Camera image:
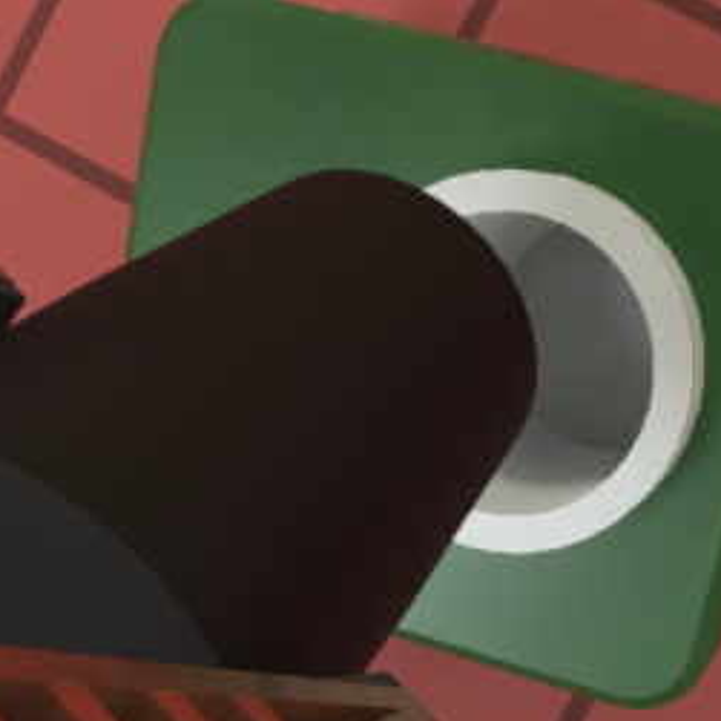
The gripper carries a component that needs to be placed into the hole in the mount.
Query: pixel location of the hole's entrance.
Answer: [505, 366]

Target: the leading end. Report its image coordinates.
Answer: [377, 337]

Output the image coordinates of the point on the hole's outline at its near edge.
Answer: [649, 329]

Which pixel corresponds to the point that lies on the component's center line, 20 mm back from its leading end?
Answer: [239, 464]

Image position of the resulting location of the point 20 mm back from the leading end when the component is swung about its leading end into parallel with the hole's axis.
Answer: [260, 362]

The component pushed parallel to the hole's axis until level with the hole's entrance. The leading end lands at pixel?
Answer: [505, 311]

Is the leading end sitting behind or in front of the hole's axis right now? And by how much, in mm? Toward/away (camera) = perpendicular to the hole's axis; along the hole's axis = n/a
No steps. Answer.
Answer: 1.5 mm in front

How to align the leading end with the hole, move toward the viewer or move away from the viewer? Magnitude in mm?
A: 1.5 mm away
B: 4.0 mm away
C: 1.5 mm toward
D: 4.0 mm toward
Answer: A

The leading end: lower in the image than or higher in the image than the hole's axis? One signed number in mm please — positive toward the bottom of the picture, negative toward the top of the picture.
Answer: -5.0

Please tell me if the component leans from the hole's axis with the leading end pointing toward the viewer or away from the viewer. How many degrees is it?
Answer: 12.5° toward

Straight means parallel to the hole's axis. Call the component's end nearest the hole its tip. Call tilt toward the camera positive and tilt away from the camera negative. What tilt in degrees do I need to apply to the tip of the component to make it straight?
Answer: -12.5°

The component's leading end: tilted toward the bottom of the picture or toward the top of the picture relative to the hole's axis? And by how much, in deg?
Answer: 17.0° up

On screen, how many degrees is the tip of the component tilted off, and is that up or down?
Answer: 17.0°, up
